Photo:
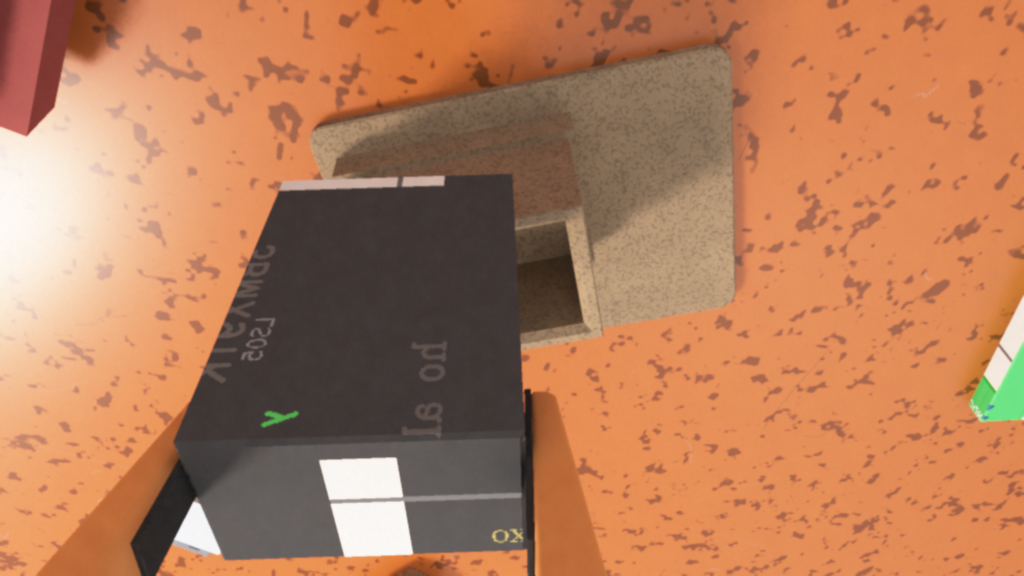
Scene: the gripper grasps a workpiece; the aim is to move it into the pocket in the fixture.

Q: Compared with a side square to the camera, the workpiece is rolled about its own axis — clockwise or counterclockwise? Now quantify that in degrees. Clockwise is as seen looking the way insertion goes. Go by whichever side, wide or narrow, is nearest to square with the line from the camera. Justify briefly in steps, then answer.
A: Across its tip, its midline runs from [299, 234] to [510, 227]
Square to the camera, that would run from [297, 213] to [508, 247]
So it's rolled about 13° counterclockwise
Answer: counterclockwise, 13°
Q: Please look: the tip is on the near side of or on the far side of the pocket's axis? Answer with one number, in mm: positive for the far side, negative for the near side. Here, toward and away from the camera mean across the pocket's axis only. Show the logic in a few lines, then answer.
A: Tip at [405, 230], pocket at [471, 298]
Gap along the axis ≈ 8.6 mm
Pushed straight in, it lands at [407, 209]
Its miss has a component of 84.8 px to the near side
Scale that way ≈ 3.3 px/mm
Offset = 84.8 / 3.3 = 25.7 mm
Answer: -25.7
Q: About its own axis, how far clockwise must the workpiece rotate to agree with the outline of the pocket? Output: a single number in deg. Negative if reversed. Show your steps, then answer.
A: Across its tip, its midline runs from [299, 234] to [510, 227]
Matched to the pocket, that would run from [304, 248] to [508, 212]
So it's rolled about 10° clockwise
Answer: -10
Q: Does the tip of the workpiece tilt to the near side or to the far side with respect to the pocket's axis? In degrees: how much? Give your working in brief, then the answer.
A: If it were straight, the workpiece would be seen about 35° from end-on
It's seen about 34° from end-on
Its tail end leans 35 - 34 = 1° to the near side, so its tip points to the far side
Answer: far side, 1°
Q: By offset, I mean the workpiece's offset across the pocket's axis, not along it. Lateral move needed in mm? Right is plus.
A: 16.4 mm
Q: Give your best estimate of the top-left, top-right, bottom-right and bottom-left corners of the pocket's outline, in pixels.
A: [347, 266], [566, 225], [584, 327], [387, 362]
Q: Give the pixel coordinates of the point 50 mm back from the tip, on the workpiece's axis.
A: [380, 389]
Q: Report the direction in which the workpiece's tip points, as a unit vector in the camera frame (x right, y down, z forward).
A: [-0.02, -0.61, 0.79]
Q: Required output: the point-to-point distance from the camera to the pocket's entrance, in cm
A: 19.9 cm
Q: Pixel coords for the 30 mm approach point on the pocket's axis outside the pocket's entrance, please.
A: [471, 382]
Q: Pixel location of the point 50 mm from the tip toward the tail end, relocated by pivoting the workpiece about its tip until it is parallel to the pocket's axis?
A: [387, 392]
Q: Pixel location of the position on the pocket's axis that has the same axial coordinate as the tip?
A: [471, 320]
